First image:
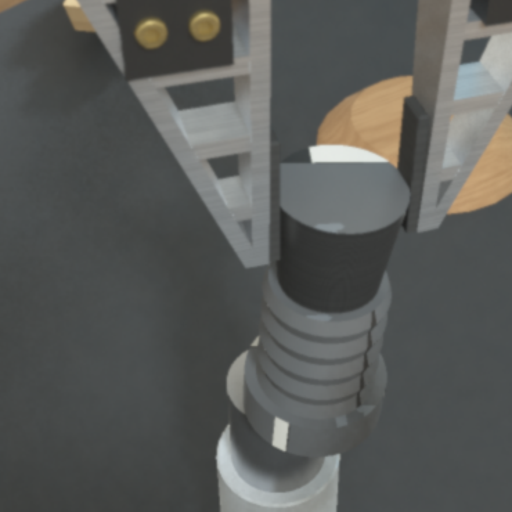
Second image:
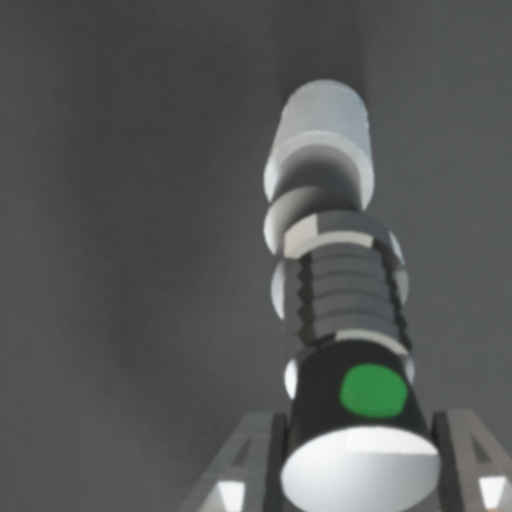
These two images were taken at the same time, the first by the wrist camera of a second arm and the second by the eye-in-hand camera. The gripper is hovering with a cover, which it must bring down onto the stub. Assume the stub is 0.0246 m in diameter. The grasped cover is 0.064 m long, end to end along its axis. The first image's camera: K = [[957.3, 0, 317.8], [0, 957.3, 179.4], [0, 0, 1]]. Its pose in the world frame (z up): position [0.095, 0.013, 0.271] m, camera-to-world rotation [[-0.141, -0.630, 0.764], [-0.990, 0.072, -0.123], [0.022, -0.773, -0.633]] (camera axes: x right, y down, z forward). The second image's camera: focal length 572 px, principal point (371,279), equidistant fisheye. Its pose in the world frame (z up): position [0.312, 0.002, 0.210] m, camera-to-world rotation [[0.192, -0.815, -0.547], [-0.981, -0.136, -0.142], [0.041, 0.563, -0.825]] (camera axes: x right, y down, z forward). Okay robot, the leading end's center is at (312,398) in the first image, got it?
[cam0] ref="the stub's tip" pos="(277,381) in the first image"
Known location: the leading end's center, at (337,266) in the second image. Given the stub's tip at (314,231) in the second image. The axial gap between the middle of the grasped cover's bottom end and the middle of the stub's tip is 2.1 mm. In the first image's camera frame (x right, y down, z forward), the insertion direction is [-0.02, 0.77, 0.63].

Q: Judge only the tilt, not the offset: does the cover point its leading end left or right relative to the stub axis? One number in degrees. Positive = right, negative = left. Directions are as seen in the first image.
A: -4
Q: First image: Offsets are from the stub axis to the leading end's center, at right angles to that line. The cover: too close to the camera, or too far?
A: Too close
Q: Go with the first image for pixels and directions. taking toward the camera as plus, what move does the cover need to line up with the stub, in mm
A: -7 mm
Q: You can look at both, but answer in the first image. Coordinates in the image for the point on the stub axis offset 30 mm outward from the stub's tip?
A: (277,294)
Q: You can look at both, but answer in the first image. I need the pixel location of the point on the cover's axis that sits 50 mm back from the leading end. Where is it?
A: (333,241)
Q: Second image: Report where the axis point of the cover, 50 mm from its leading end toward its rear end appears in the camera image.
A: (354,416)
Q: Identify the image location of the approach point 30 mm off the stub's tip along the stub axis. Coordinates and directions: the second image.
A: (307,304)
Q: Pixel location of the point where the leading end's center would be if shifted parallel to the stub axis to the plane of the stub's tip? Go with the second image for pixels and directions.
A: (337,262)
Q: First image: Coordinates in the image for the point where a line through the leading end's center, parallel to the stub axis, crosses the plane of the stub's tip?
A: (311,404)
